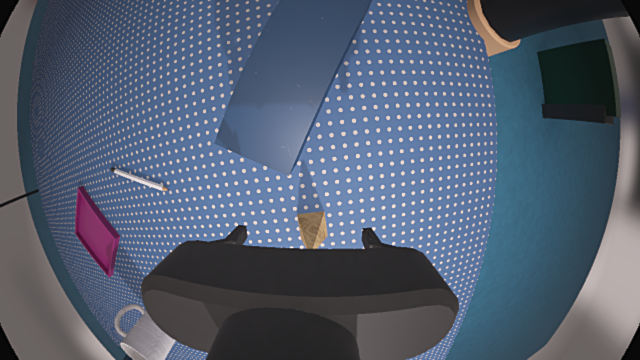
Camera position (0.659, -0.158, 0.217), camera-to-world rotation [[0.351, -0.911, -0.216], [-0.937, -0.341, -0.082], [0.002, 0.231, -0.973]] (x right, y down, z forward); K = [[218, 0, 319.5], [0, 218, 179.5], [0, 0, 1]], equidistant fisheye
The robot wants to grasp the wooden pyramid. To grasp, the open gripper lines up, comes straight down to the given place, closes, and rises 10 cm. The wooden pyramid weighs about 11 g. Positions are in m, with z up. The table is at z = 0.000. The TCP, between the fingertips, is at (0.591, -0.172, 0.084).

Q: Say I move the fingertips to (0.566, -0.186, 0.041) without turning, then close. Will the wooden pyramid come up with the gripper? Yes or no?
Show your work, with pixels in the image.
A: Open fingertips: (269, 238) and (356, 239)
Their height above the table: 0.041 m
Way in: clear.
The fingers overlap it by 0.016 m from their tips.
Width at the pads: 0.010 m
Once gripped, the pads press on it about 15° from head-on.
Weight: about 11 g
Center of mass: (311, 231), 0.003 m horizontally from the middle of where it's gripped
The pads can hold that.
Answer: Yes
